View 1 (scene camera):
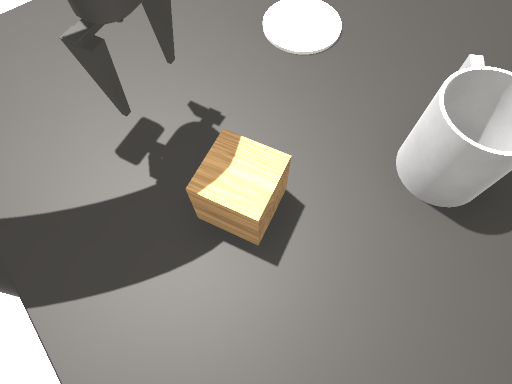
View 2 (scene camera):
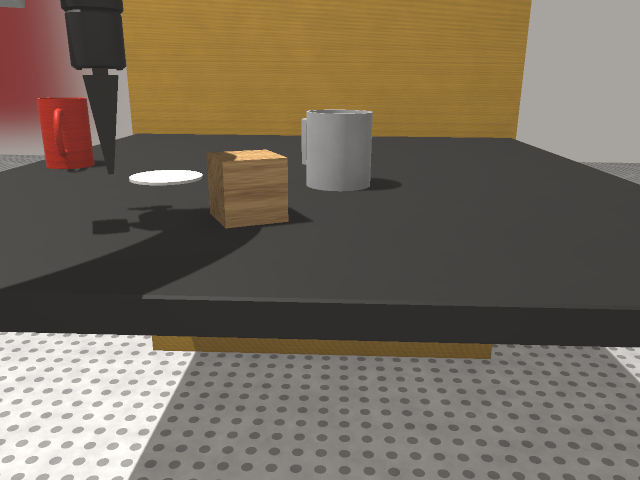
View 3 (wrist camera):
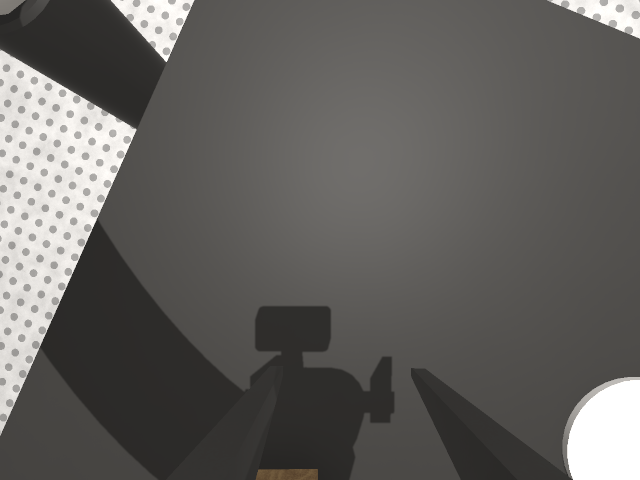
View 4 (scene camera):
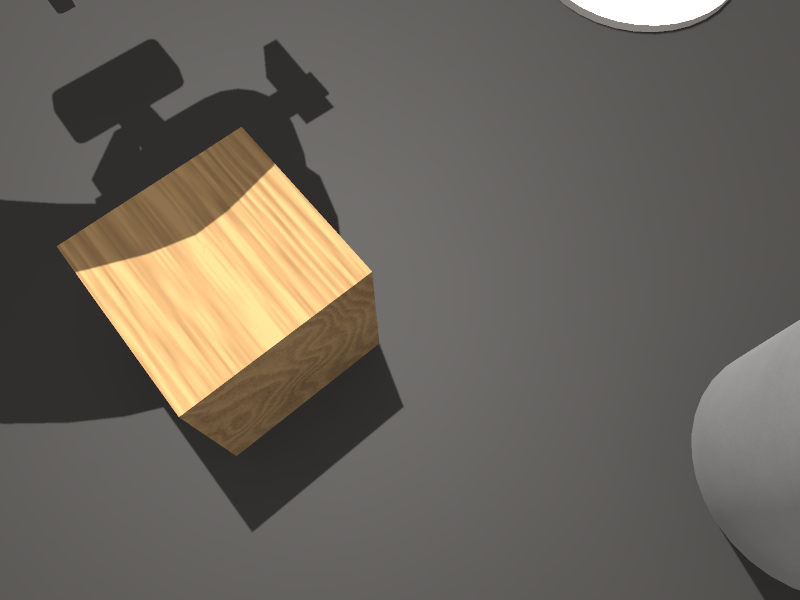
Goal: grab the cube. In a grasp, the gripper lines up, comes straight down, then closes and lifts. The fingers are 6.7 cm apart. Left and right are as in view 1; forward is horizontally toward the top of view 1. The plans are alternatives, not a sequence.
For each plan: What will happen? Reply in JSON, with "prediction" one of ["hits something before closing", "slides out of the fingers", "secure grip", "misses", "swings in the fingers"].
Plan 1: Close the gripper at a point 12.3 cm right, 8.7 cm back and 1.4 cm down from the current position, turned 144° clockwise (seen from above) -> {"prediction": "slides out of the fingers"}
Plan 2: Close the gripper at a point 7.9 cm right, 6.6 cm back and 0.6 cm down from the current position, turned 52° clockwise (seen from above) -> {"prediction": "slides out of the fingers"}
